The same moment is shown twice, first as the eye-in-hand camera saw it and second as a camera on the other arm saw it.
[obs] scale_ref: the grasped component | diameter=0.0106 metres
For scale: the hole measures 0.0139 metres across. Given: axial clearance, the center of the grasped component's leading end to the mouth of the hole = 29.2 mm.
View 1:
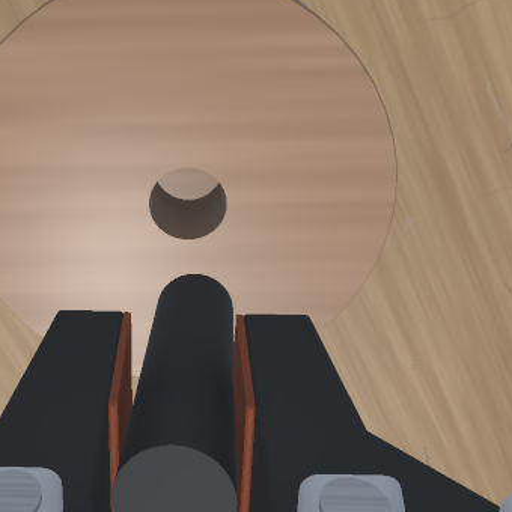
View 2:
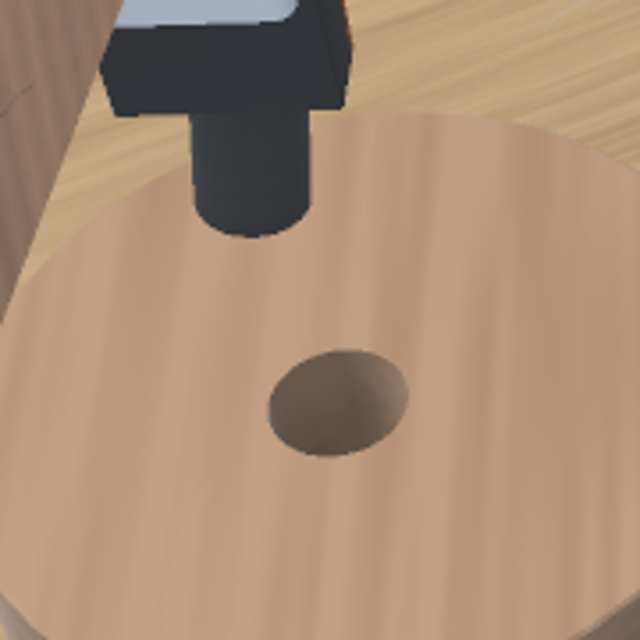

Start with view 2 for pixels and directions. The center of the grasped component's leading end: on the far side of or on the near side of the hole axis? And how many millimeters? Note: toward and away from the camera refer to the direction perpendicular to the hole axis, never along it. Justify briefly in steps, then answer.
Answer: View 2: tip at (253, 198), hole at (338, 402)
View 1: tip at (195, 309), hole at (187, 204)
Let g be the gap along the axis, d the offset away from view 2's camera, and s the offset to the right in view 2
s ≈ -3.5 mm
In view 2 it looks 19.7 mm out along the axis: 0.68 g + 0.73 d + 0.01 s = 19.7
In view 1 it looks 1.1 mm across the axis (right is positive): -0.96 d - 0.28 s = 1.1
Solving: g = 29.2 mm, d = -0.1 mm
Final answer: 0.1 mm to the near side
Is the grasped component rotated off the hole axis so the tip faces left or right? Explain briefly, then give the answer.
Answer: Tip at (253, 198)
10 mm back along its center line: (249, 114)
If it were straight, that would be at (233, 117)
The difference has a component of 16.0 px right
At about 11.4 px/mm, that's 16.0 / 11.4 = 1.4 mm
Its rear end leans asin(1.4 / 10) = 8° that way, so its tip points left
Final answer: Left
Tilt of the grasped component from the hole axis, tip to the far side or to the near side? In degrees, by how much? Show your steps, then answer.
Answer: If it were straight, the grasped component would be seen about 47° from end-on
It's seen about 48° from end-on
Its rear end leans 48 - 47 = 1° to the far side, so its tip points to the near side
Final answer: 1 deg to the near side
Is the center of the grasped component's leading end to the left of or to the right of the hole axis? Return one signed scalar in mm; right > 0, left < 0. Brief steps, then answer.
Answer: Tip at (253, 198), hole at (338, 402)
Gap along the axis ≈ 29.2 mm
Pushed straight in, it lands at (303, 412)
Its miss has a component of 35.8 px left
Scale that way ≈ 10.36 px/mm
Offset = 35.8 / 10.36 = 3.5 mm
Final answer: -3.5
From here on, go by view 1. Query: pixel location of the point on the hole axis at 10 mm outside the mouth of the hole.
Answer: (187, 228)
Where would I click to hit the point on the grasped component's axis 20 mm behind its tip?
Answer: (186, 386)
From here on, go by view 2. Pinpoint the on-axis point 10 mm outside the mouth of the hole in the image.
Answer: (322, 332)
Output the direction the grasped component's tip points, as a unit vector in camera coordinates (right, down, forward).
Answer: [-0.06, 0.78, 0.63]
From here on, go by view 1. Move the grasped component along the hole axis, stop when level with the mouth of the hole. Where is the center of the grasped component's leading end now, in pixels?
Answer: (194, 221)
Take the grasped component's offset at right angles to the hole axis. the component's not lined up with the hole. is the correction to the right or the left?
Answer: to the left
